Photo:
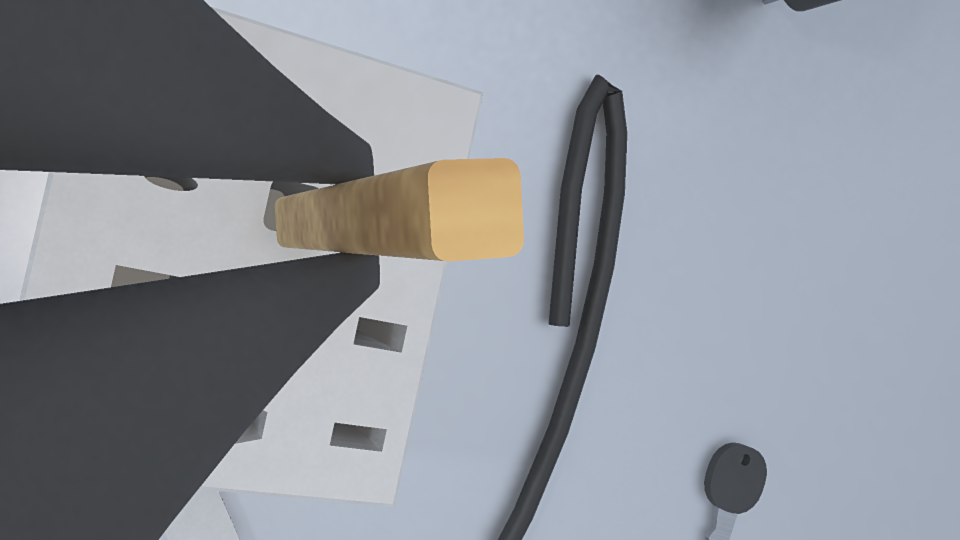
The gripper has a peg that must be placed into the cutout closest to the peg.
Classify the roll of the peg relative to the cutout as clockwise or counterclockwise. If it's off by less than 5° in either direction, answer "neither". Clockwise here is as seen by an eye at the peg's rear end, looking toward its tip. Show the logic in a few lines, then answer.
Across its tip, its midline runs from (299,196) to (303,246)
Matched to the cutout, that would run from (306,196) to (296,246)
So it's rolled about 16° counterclockwise
=> counterclockwise

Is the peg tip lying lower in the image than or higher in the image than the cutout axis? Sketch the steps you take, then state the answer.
Tip at (301,221), cutout at (293,208)
Gap along the axis ≈ 2.1 mm
Pushed straight in, it lands at (299,221)
Its miss has a component of 13.1 px down in the image
Scale that way ≈ 5.38 px/mm
Offset = 13.1 / 5.38 = 2.4 mm
=> lower

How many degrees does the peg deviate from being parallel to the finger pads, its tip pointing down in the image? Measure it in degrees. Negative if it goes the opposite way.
0

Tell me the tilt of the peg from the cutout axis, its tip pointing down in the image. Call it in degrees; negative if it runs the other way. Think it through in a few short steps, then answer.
Tip at (301,221)
50 mm back along its center line: (376,216)
If it were straight, that would be at (376,226)
The difference has a component of 10.3 px up in the image
At about 7.73 px/mm, that's 10.3 / 7.73 = 1.3 mm
Its rear end leans asin(1.3 / 50) = 1° that way, so its tip points down in the image
=> 1

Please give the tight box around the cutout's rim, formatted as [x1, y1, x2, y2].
[261, 176, 324, 239]

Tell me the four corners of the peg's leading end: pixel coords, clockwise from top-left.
(274,197), (324,195), (328,244), (277,248)

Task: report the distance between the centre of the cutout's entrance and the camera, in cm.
16.0 cm

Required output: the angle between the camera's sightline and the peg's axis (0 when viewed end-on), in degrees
11

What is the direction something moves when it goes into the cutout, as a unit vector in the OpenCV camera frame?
[-0.39, -0.06, 0.92]

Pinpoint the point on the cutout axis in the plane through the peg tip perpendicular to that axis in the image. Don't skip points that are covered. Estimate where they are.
(295,208)
